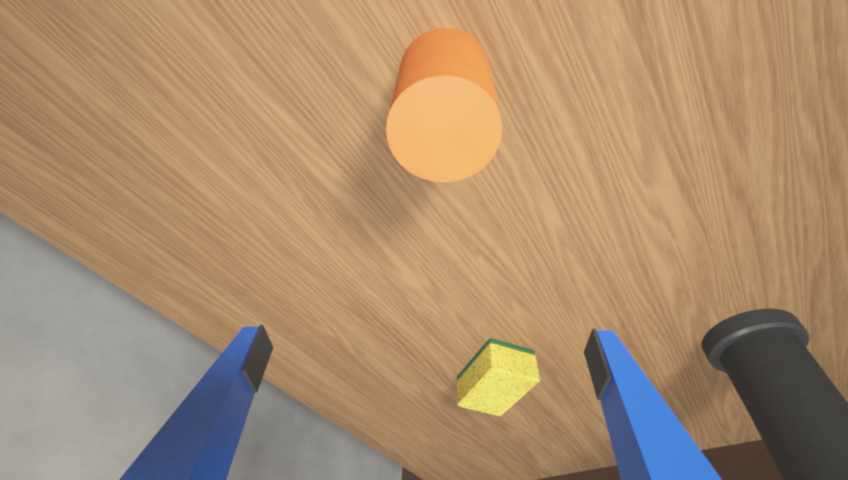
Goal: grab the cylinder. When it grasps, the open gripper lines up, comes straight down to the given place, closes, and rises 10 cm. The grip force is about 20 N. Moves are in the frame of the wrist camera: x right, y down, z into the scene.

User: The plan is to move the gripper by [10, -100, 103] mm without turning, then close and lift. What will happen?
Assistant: It's held firmly, and lifts cleanly.

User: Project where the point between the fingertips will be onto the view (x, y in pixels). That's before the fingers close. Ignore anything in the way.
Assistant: [442, 117]

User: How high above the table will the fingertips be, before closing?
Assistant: 56 mm
